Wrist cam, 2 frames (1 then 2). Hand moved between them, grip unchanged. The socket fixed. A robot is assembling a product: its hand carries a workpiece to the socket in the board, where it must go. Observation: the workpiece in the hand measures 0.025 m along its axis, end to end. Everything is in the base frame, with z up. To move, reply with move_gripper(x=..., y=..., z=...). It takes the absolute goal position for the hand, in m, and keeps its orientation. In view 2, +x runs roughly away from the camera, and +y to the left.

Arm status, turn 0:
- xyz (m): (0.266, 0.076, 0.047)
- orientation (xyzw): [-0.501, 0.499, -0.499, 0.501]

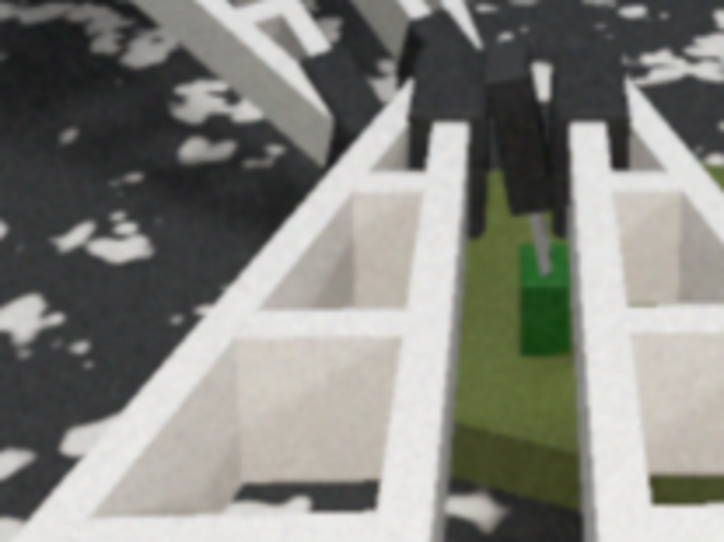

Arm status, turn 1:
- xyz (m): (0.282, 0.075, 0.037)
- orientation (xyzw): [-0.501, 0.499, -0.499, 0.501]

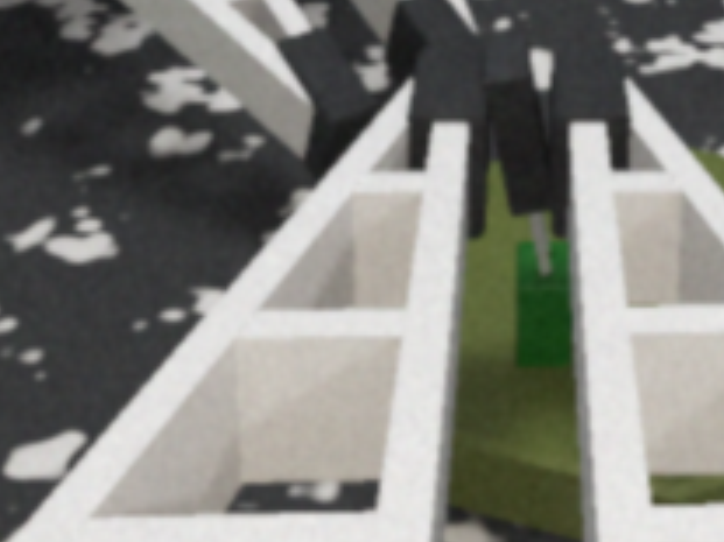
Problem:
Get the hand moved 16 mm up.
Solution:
move_gripper(x=0.282, y=0.075, z=0.053)
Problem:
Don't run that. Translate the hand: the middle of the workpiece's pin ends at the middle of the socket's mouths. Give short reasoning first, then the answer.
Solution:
Now at (0.282, 0.075, 0.037)
Move by (0.003, 0.000, -0.002)
x: 0.282 + 0.003 = 0.285
y: 0.075 + 0.000 = 0.075
z: 0.037 - 0.002 = 0.035
Answer: move_gripper(x=0.285, y=0.075, z=0.035)
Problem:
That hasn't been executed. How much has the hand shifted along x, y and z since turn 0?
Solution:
(0.016, -0.001, -0.010)
